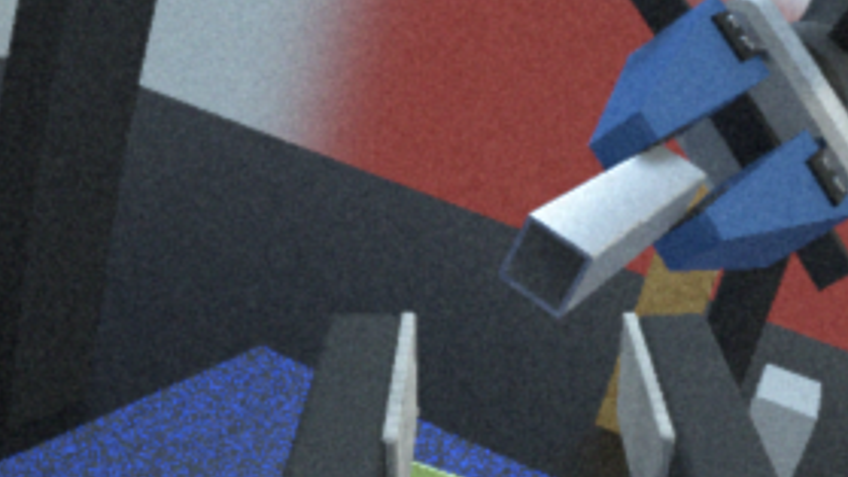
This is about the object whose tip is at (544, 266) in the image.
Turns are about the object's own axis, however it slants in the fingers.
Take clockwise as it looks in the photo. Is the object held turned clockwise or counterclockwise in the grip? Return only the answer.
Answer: counterclockwise
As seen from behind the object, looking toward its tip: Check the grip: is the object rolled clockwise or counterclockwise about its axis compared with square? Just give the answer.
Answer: clockwise
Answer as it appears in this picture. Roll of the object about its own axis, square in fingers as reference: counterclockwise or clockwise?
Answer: counterclockwise
